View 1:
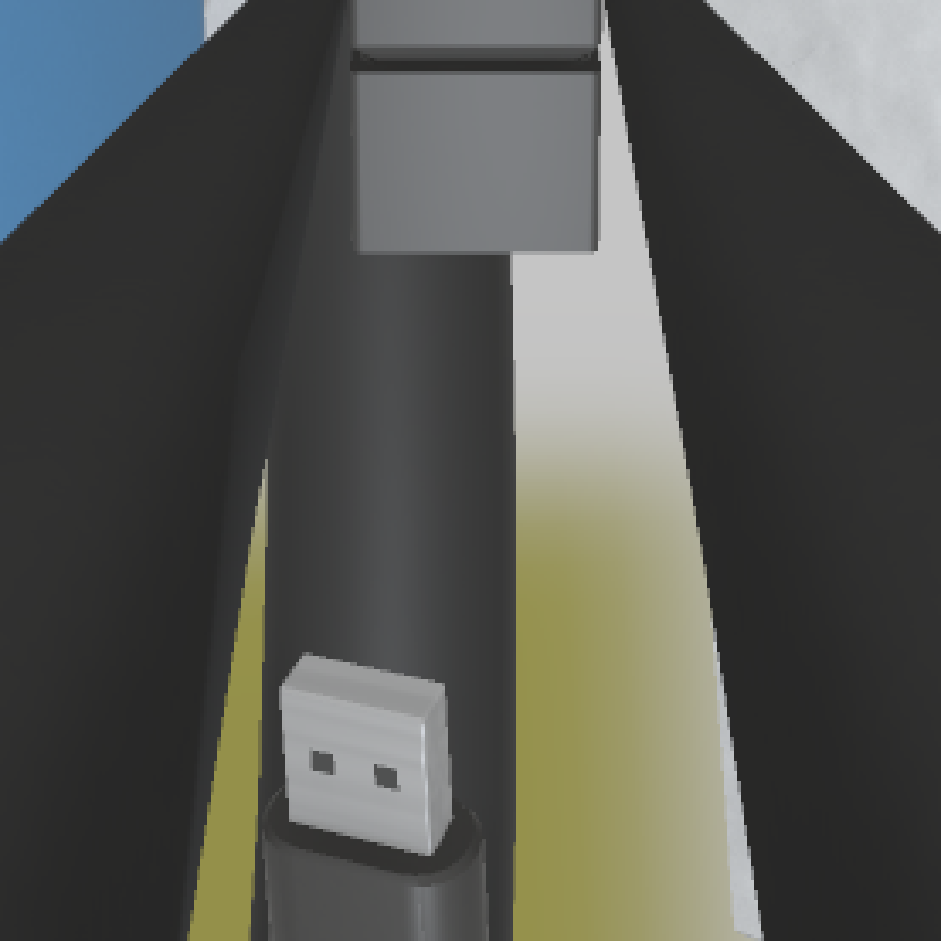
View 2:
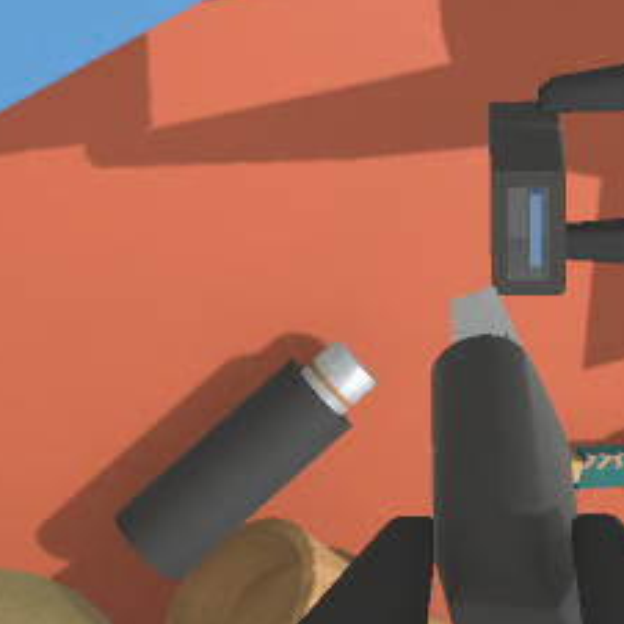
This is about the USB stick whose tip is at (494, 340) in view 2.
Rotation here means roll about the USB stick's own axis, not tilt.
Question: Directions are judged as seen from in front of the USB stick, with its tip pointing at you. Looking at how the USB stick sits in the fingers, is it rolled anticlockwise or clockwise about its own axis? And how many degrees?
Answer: Clockwise, 21 degrees

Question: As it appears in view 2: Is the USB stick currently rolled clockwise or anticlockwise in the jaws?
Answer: Anticlockwise
